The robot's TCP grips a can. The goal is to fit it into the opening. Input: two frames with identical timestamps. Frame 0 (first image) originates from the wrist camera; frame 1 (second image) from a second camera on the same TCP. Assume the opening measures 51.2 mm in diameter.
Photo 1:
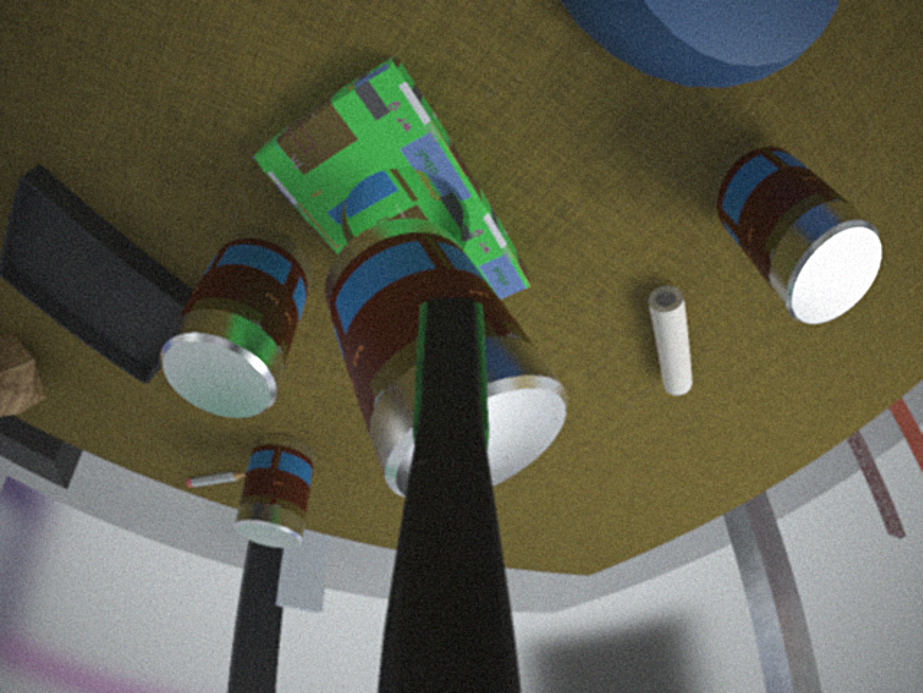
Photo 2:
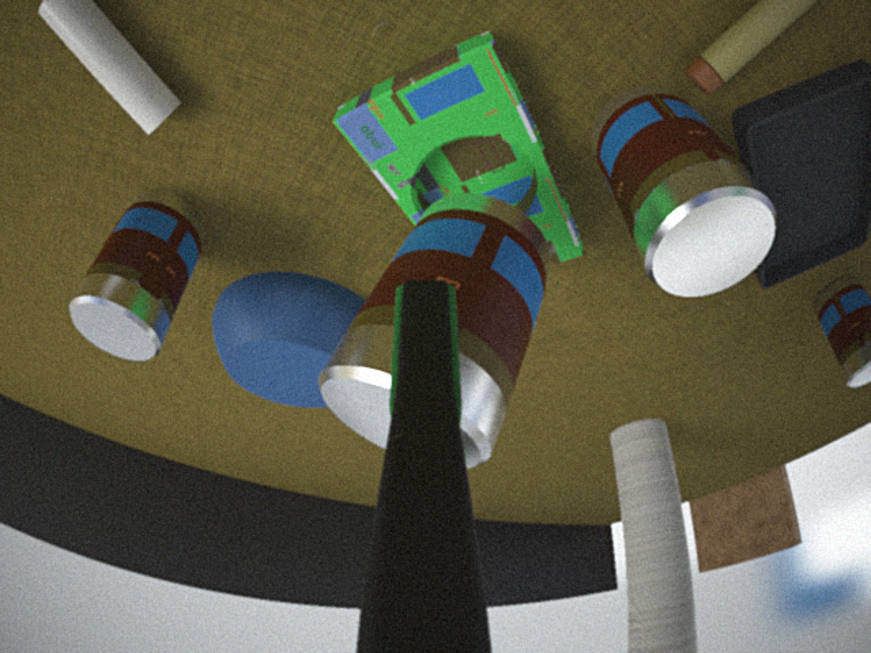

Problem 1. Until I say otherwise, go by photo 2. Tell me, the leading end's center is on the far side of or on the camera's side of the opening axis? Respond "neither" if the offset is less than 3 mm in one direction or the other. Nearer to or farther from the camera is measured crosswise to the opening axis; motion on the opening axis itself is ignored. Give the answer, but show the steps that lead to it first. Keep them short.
Photo 2: leading end at (483, 249), opening at (477, 191)
Photo 1: leading end at (394, 279), opening at (402, 227)
Let g be the gap along the axis, d the offset away from photo 2's camera, and s the offset to the right in photo 2
s ≈ 0.1 mm
In photo 2 it looks 20.6 mm out along the axis: 0.6 g + 0.8 d = 20.6
In photo 1 it looks 18.2 mm out along the axis: 0.52 g - 0.8 d + 0.3 s = 18.2
Solving: g = 34.6 mm, d = -0.2 mm
Answer: neither

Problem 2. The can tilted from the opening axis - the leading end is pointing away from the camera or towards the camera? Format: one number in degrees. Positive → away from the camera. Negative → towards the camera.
5

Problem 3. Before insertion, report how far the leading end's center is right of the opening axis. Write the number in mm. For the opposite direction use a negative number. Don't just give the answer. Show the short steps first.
Leading end at (483, 249), opening at (477, 191)
Gap along the axis ≈ 34.6 mm
Pushed straight in, it lands at (477, 191)
Its miss has a component of 0.3 px right
Scale that way ≈ 2.41 px/mm
Offset = 0.3 / 2.41 = 0.1 mm
Answer: 0.1

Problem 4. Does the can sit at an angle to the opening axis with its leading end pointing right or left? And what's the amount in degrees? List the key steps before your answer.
Leading end at (483, 249)
20 mm back along its center line: (465, 287)
If it were straight, that would be at (488, 291)
The difference has a component of 22.0 px left
At about 3.06 px/mm, that's 22.0 / 3.06 = 7.2 mm
Its back end leans asin(7.2 / 20) = 21° that way, so its leading end points right
Answer: Right, 21 degrees
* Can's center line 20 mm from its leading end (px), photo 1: (413, 315)
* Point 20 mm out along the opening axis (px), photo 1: (398, 255)
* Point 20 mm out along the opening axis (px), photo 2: (480, 222)
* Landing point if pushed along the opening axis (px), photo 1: (401, 227)
